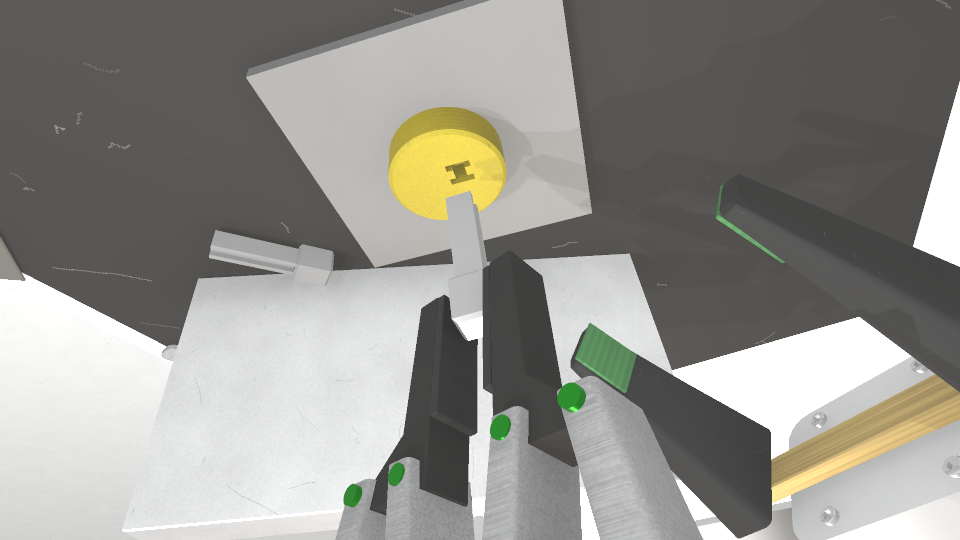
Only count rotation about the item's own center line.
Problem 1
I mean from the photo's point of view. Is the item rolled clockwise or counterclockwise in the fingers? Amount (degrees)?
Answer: clockwise, 26 degrees
